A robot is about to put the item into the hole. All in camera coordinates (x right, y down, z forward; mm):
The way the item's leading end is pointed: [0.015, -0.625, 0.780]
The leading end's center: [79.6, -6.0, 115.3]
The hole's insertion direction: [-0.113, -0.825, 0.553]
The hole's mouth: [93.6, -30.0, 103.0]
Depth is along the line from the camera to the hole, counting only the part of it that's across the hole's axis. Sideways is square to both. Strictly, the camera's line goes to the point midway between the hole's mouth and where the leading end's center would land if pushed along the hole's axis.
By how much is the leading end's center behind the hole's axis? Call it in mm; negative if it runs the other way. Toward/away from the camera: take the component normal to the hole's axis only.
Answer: 3.6

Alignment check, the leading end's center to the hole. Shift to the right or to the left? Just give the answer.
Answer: Right

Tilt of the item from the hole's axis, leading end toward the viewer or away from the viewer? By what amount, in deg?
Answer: Away, 17°

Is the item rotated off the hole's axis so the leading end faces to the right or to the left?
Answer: Left
